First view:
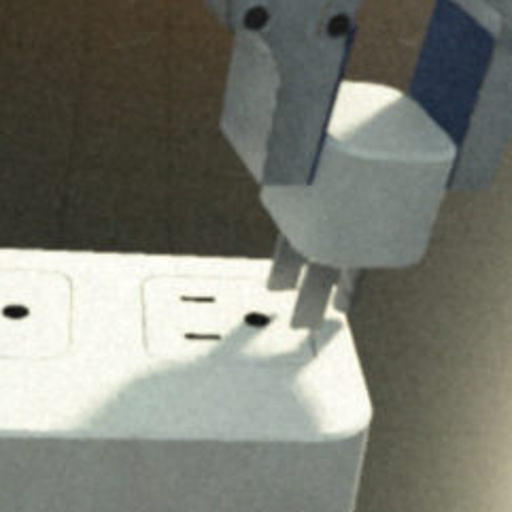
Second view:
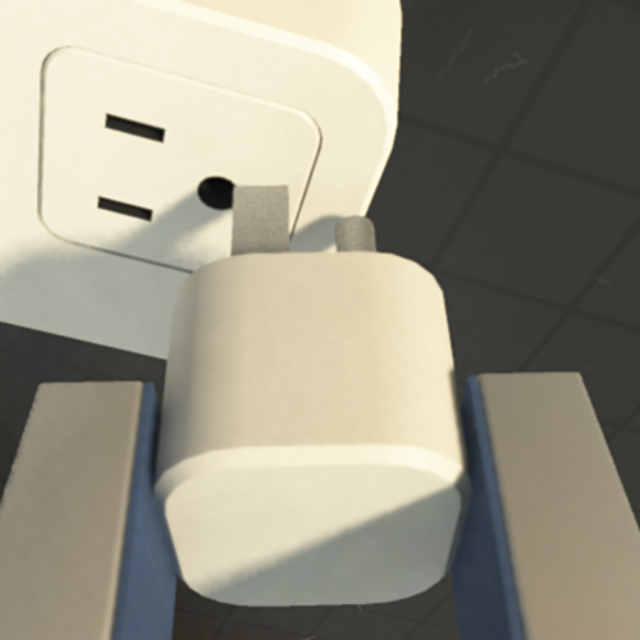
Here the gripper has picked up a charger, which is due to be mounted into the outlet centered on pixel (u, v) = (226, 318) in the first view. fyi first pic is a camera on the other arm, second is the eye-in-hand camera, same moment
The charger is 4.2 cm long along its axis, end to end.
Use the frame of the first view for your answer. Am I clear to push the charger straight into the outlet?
Not yet. Tilt the charger's rear end 7 degrees left, pivoting on its tip. Turn it 15 degrees clockwise, as seen from its rear end. Shift the charger 16.7 mm left and 3.8 mm to the near side. Then push it straight in.
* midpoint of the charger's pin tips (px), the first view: (315, 308)
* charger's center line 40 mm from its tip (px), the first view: (369, 126)
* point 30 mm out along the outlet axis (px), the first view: (245, 180)
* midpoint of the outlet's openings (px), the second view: (171, 181)
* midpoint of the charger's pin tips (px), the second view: (306, 227)
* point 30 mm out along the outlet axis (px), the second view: (113, 370)
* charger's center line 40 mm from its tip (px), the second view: (313, 521)
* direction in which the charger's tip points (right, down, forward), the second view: [-0.02, -0.78, 0.63]
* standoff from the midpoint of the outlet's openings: 2.6 mm
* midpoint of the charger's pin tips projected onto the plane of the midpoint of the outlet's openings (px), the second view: (308, 213)
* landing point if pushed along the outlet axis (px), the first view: (313, 320)

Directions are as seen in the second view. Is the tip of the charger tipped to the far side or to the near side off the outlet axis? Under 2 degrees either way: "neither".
neither
